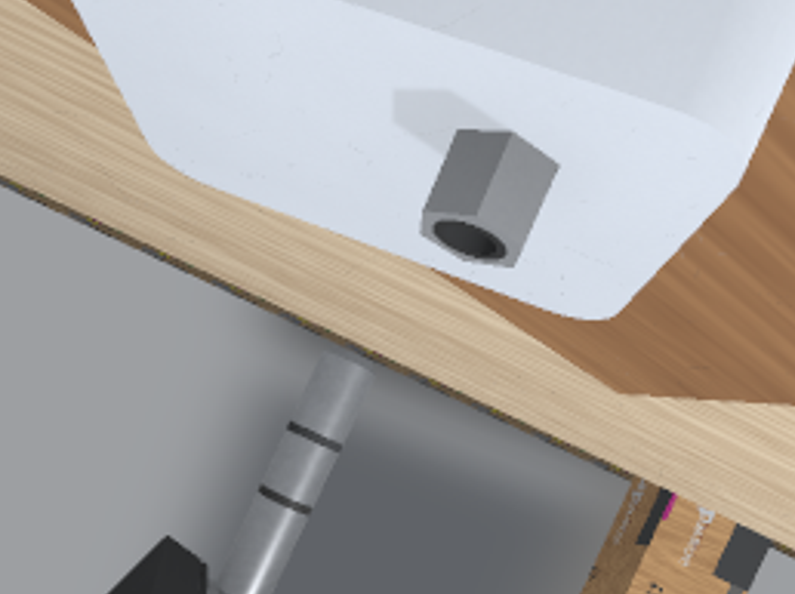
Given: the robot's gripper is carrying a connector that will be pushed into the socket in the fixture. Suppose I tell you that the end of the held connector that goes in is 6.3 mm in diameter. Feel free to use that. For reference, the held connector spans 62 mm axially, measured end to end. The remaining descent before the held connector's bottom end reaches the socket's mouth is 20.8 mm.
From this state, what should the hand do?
Swing the connector's rear end 2° right and 7° closer to the camera, pivoting on its tip. Shift the connector 7.0 mm right and 14.2 mm farther from the camera. Then slide it straight in.
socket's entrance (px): (469,240)
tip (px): (352,355)
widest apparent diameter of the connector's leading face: 41 px
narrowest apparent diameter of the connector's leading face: 4 px
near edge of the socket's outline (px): (474,230)
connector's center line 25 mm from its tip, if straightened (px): (261,569)
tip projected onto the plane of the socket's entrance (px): (432,169)
